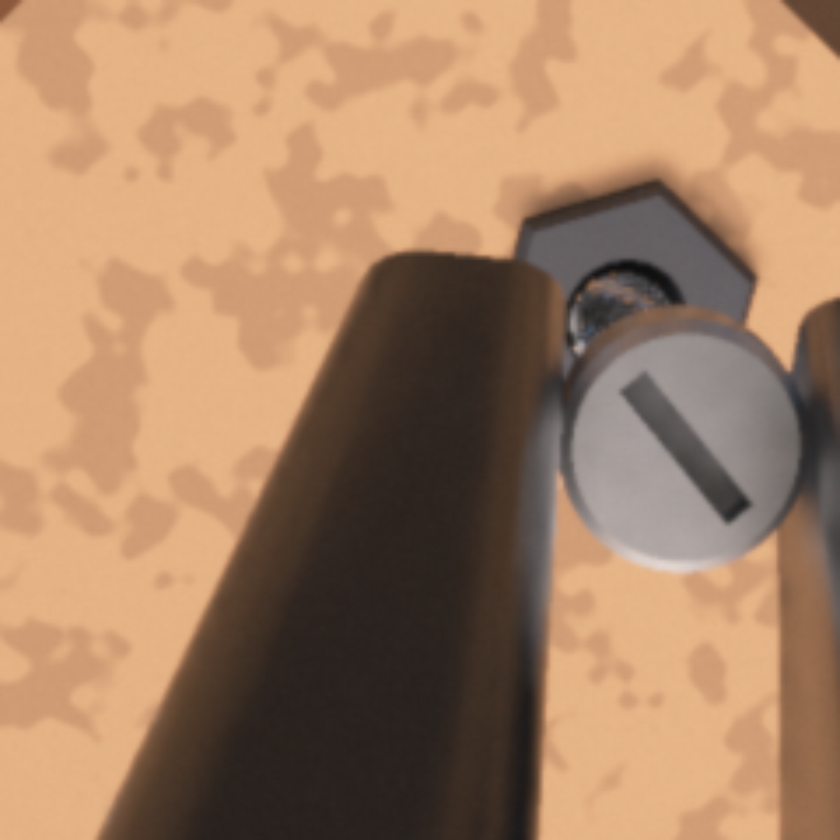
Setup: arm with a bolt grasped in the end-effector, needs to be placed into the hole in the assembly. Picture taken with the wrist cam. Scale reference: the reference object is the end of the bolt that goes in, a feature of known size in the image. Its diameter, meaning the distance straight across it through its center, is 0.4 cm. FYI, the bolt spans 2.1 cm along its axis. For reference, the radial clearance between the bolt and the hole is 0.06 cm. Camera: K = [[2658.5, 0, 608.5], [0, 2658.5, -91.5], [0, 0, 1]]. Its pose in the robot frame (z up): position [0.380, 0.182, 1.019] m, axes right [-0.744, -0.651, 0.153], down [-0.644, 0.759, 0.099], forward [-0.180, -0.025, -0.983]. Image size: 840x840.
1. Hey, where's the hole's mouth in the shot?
(625, 321)

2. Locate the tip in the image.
(621, 324)

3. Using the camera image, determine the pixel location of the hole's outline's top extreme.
(625, 259)

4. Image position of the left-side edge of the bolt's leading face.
(568, 325)

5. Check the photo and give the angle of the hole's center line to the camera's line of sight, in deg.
17 degrees

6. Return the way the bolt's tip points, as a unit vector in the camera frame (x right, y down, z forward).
[-0.09, -0.02, 1.00]

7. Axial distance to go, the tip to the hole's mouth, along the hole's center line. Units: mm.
11 mm

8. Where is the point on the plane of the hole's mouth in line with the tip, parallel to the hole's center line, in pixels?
(580, 258)

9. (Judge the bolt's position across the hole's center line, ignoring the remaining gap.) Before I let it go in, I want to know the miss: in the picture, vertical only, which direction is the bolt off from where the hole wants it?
Up

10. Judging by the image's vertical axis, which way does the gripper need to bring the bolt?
Down

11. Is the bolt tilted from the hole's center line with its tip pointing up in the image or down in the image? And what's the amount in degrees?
down, 5 degrees

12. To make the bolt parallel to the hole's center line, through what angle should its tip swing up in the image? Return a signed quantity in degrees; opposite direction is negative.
5

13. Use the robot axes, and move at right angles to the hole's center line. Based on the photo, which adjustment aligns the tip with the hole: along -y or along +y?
+y

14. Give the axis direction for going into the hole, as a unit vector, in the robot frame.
[0.00, 0.00, -1.00]

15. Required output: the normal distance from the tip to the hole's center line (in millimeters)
3 mm
